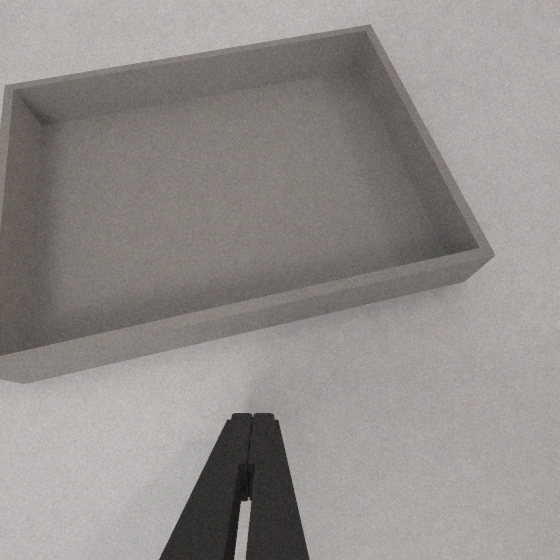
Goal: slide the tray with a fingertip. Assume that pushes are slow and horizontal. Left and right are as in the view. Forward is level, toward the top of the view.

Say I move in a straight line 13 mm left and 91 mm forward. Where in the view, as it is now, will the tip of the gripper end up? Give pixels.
[228, 196]

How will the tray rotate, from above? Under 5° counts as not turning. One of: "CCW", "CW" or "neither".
neither

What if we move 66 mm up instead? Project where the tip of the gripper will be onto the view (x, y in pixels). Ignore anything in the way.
[217, 427]
